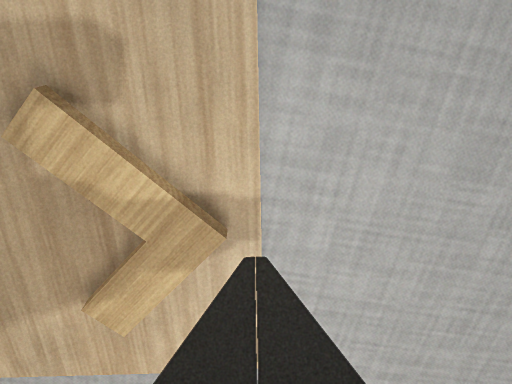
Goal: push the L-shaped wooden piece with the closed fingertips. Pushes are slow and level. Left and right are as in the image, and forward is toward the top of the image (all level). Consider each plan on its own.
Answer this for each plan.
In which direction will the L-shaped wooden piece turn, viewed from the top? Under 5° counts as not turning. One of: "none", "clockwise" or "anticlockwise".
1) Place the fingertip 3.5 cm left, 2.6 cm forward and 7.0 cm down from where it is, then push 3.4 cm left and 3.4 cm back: anticlockwise
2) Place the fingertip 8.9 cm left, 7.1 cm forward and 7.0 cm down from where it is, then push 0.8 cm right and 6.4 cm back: anticlockwise
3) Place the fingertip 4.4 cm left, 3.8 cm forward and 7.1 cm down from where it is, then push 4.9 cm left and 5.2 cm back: anticlockwise
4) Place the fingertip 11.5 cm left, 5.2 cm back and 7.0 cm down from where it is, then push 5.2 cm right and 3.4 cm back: anticlockwise
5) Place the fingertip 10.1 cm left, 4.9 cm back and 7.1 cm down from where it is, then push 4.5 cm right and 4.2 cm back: anticlockwise
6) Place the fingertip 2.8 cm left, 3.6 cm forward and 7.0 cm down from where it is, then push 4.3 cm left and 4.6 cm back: anticlockwise
